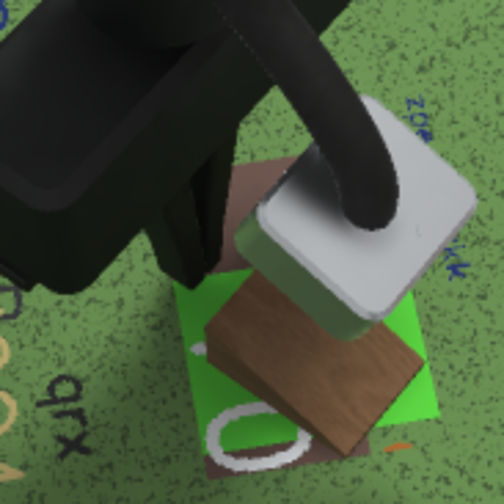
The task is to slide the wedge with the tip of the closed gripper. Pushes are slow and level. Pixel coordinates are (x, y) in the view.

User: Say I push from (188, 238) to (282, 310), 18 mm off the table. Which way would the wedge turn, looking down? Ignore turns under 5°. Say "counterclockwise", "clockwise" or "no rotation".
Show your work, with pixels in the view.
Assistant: In the view, it goes mostly right.
The center of mass is at (297, 339). Projected to the push's height, it's at (298, 323).
The push's line passes through the center of mass.
Pushing right, through the center of mass, slides it with almost no turn.
Answer: no rotation
